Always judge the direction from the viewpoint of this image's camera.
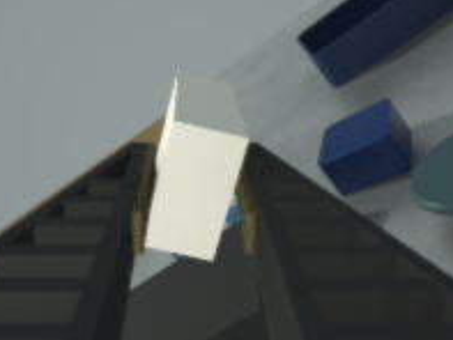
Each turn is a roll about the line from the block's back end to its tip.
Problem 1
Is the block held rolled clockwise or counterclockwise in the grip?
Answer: Clockwise
